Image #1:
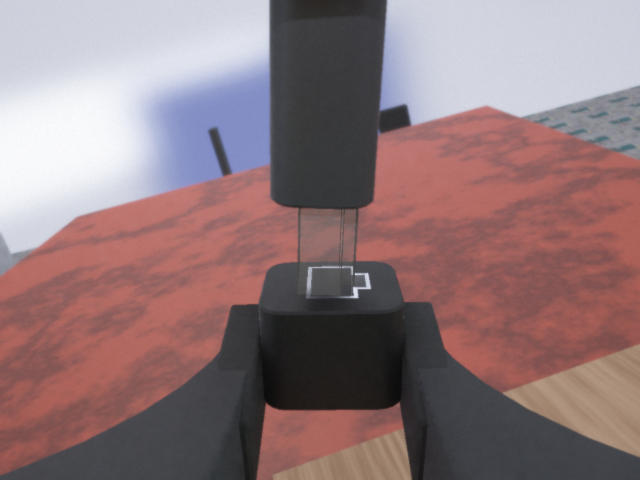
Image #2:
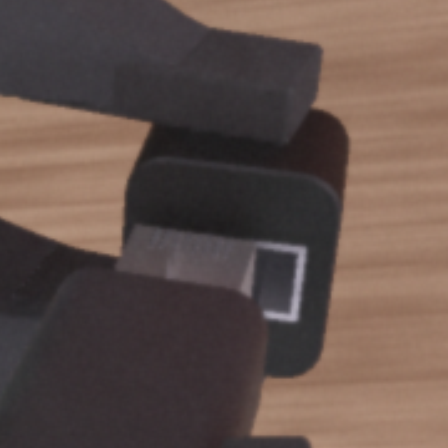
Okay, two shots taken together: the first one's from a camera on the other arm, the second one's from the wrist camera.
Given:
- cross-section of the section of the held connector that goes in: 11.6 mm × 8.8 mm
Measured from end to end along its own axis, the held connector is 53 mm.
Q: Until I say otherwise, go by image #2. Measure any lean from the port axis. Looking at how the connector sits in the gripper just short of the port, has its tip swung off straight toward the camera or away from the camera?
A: Its tip has swung 3° toward the camera.
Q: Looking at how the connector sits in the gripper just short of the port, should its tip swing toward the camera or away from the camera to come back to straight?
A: Its tip should swing 3° away from the camera.
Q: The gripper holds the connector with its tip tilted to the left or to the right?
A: The tip is tilted to the right.
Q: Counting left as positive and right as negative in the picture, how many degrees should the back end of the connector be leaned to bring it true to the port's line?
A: -3°
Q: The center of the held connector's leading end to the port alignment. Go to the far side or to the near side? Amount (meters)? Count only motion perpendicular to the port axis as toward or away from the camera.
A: 0.001 m to the far side
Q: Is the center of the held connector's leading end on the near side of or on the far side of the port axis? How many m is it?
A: 0.001 m to the near side
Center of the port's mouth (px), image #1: [331, 281]
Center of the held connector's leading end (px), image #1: [319, 279]
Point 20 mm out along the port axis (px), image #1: [329, 163]
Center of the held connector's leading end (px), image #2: [193, 262]
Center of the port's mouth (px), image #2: [233, 275]
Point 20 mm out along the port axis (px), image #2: [207, 383]
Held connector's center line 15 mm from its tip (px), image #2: [160, 345]
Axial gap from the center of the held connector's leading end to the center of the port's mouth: 0.002 m
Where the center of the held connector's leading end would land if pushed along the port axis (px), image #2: [196, 252]
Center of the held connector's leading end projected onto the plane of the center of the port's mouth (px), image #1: [319, 291]
